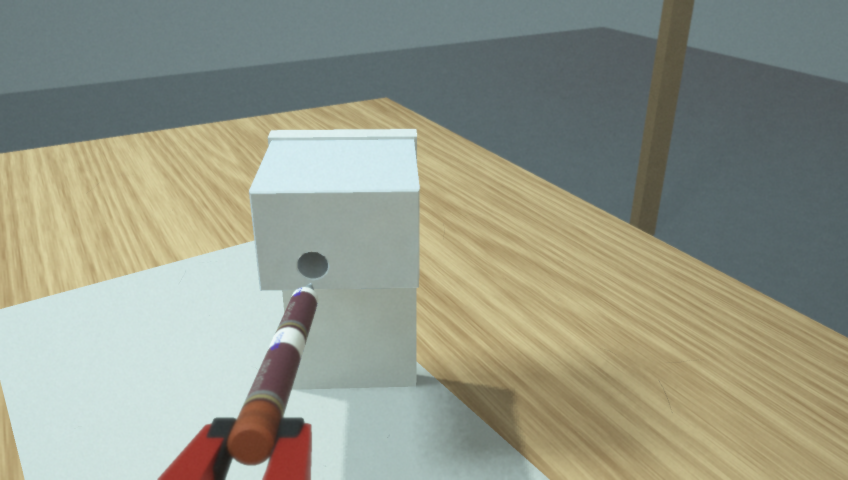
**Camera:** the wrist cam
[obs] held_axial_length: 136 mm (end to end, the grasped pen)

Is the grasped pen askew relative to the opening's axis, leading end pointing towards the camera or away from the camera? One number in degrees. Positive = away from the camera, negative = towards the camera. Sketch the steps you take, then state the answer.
Leading end at (310, 284)
50 mm back along its center line: (296, 322)
If it were straight, that would be at (297, 358)
The difference has a component of 31.4 px towards the camera
At about 2.41 px/mm, that's 31.4 / 2.41 = 13.0 mm
Its tail end leans asin(13.0 / 50) = 15° that way, so its leading end points away from the camera
So: 15
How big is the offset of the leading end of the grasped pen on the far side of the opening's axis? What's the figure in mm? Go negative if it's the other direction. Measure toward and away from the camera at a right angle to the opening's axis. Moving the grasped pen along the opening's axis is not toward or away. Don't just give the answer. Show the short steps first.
Leading end at (310, 284), opening at (312, 265)
Gap along the axis ≈ 8.3 mm
Pushed straight in, it lands at (312, 274)
Its miss has a component of 8.2 px away from the camera
Scale that way ≈ 2.07 px/mm
Offset = 8.2 / 2.07 = 4.0 mm
So: 4.0
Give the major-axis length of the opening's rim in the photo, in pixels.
31
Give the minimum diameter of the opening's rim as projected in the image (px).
26
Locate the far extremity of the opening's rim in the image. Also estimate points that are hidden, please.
(310, 278)
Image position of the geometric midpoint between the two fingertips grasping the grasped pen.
(260, 428)
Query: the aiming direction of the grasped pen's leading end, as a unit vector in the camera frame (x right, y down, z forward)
[-0.06, -0.19, 0.98]
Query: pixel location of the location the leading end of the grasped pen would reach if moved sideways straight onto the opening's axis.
(310, 275)
